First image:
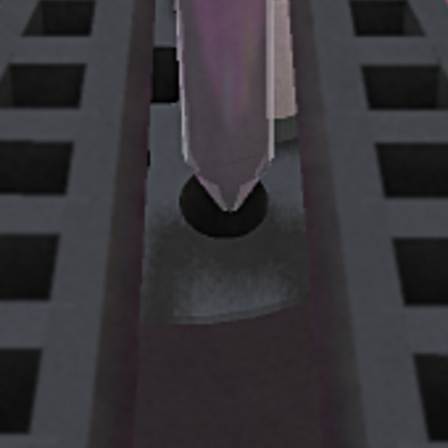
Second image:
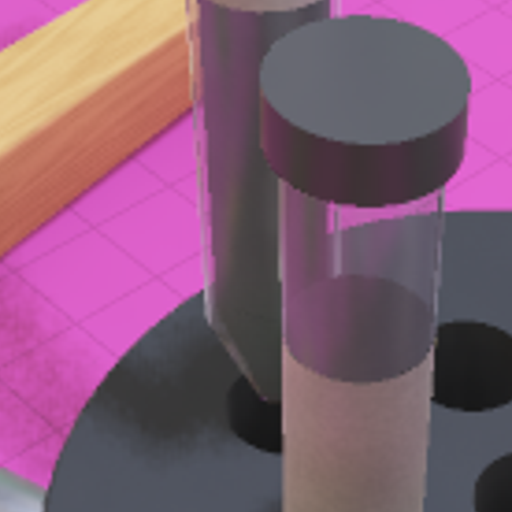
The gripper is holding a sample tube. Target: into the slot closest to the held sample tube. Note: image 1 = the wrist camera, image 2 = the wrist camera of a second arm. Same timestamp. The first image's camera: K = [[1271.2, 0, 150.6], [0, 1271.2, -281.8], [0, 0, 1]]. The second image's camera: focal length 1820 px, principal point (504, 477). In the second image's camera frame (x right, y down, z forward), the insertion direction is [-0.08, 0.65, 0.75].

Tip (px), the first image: (229, 202)
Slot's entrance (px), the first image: (223, 201)
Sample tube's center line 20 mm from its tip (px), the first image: (226, 109)
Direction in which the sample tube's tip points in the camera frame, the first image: [0.05, 0.86, 0.51]
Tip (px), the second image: (274, 391)
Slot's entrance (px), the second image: (290, 406)
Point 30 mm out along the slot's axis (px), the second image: (287, 182)
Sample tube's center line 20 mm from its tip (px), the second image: (270, 243)
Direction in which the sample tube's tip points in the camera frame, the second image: [-0.07, 0.67, 0.74]
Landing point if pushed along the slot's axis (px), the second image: (274, 402)
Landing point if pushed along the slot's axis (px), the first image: (229, 209)
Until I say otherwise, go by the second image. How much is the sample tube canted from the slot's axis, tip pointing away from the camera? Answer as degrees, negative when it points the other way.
-1
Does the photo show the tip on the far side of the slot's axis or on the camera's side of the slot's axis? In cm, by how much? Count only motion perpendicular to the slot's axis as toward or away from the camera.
0.06 cm to the far side
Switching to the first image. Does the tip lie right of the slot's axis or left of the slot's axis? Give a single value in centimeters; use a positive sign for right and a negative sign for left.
+0.08
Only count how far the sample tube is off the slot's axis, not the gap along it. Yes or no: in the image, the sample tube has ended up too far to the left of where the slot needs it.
No
